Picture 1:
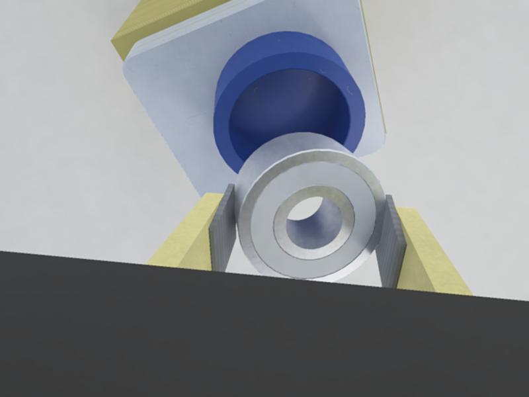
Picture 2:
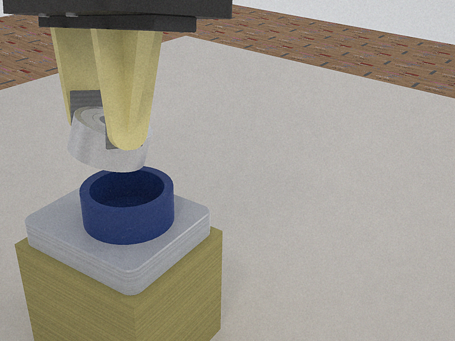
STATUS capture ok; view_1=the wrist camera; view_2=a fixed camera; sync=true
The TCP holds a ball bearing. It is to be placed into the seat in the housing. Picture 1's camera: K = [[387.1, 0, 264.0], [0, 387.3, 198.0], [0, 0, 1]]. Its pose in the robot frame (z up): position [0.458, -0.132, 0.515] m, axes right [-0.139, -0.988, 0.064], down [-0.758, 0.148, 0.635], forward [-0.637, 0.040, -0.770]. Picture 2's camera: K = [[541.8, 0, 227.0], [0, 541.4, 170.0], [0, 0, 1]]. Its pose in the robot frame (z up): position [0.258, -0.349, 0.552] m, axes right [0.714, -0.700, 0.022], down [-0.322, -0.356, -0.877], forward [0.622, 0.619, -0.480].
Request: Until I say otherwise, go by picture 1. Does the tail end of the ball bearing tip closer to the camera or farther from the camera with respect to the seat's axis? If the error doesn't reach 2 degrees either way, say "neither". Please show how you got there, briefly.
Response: Leading end at (298, 197)
10 mm back along its center line: (307, 211)
If it were straight, that would be at (303, 220)
The difference has a component of 7.0 px closer to the camera
At about 2.71 px/mm, that's 7.0 / 2.71 = 2.6 mm
Its tail end leans asin(2.6 / 10) = 15° that way, so its leading end points farther from the camera
Final answer: Closer

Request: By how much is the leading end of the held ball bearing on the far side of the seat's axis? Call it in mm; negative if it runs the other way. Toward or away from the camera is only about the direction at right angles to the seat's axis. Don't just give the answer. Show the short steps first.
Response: Picture 1: leading end at (298, 197), seat at (289, 129)
Picture 2: leading end at (106, 153), seat at (127, 187)
Let g be the gap along the axis, d the offset away from picture 1's camera, and s the offset to the right in picture 1
s ≈ -1.8 mm
In picture 1 it looks 19.7 mm out along the axis: 0.5 g + 0.86 d + 0.01 s = 19.7
In picture 2 it looks 17.3 mm out along the axis: 0.86 g - 0.31 d - 0.4 s = 17.3
Solving: g = 22.8 mm, d = 9.7 mm
Final answer: 9.7

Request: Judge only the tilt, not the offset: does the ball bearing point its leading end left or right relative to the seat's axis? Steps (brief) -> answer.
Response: Leading end at (298, 197)
10 mm back along its center line: (307, 211)
If it were straight, that would be at (303, 220)
The difference has a component of 5.5 px right
At about 3.72 px/mm, that's 5.5 / 3.72 = 1.5 mm
Its tail end leans asin(1.5 / 10) = 9° that way, so its leading end points left
Final answer: Left
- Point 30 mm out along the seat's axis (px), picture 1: (302, 186)
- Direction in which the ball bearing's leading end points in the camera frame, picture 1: [-0.15, -0.38, 0.91]
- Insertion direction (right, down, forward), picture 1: [-0.06, -0.64, 0.77]
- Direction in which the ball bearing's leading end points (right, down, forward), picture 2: [-0.30, 0.88, 0.37]
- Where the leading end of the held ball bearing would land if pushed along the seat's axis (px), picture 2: (110, 192)
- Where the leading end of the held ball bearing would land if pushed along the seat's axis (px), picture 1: (289, 154)
